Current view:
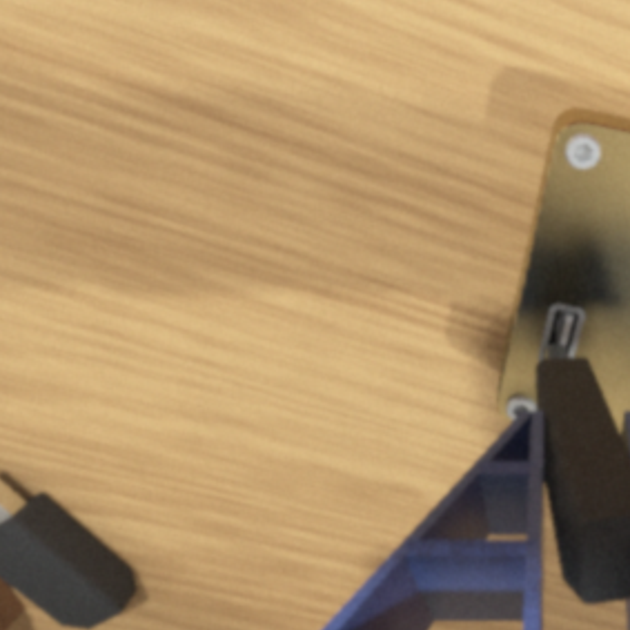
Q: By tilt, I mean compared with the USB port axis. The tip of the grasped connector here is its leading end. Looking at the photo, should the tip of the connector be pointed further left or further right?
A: It should be pointed further right.
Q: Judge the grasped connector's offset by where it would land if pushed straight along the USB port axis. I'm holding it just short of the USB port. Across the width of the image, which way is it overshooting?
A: To the left.
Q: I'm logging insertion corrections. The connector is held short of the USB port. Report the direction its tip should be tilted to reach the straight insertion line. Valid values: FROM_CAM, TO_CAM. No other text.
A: TO_CAM
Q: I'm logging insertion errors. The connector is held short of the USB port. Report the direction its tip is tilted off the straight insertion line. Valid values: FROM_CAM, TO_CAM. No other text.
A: FROM_CAM
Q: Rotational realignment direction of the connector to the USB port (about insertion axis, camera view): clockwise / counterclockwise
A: clockwise
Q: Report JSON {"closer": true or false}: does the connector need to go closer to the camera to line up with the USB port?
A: {"closer": true}
